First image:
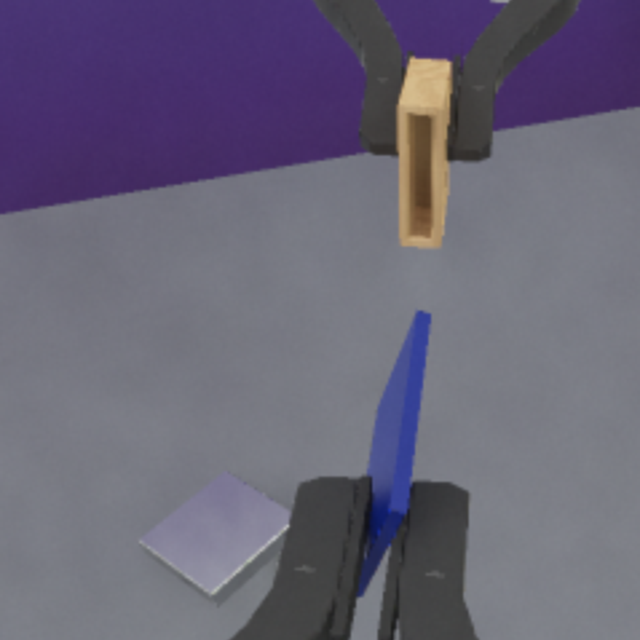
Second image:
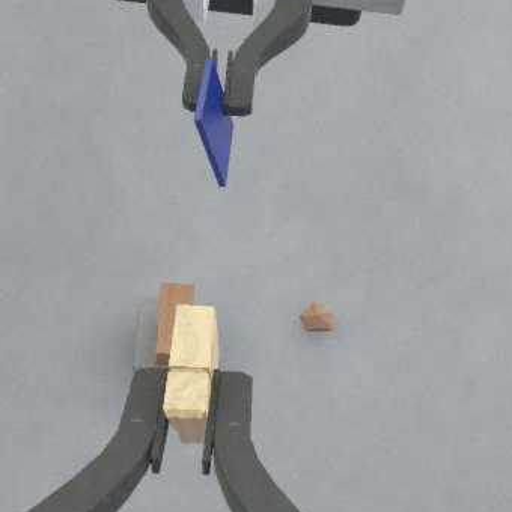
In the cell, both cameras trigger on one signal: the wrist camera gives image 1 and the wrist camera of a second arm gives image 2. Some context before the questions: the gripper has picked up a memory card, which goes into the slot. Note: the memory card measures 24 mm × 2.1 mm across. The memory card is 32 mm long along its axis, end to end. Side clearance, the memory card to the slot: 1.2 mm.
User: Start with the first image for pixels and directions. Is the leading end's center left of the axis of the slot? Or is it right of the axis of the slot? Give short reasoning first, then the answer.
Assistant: Leading end at (402, 362), slot at (420, 180)
Gap along the axis ≈ 55.2 mm
Pushed straight in, it lands at (432, 182)
Its miss has a component of 12.1 px right
Scale that way ≈ 5.23 px/mm
Offset = 12.1 / 5.23 = 2.3 mm
Answer: Right
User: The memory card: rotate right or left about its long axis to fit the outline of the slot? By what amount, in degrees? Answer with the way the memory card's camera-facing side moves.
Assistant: 16° left
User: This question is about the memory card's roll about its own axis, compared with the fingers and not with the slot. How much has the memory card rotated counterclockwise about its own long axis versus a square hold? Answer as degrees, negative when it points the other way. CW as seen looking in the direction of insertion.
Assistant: -16
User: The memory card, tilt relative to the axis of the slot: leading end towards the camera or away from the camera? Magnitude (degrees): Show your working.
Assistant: Leading end at (402, 362)
30 mm back along its center line: (376, 543)
If it were straight, that would be at (377, 518)
The difference has a component of 28.1 px away from the camera
At about 5.22 px/mm, that's 28.1 / 5.22 = 5.4 mm
Its rear end leans asin(5.4 / 30) = 10° that way, so its leading end points towards the camera
Answer: 10° towards
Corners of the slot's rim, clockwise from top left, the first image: (408, 115), (432, 117), (431, 239), (409, 238)
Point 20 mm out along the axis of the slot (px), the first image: (410, 235)
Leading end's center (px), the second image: (210, 155)
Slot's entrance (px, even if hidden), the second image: (200, 332)
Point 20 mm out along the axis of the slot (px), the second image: (207, 261)
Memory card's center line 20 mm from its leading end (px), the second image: (217, 115)
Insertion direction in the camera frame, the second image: [-0.01, 0.90, -0.44]
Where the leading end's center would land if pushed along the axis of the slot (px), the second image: (190, 331)
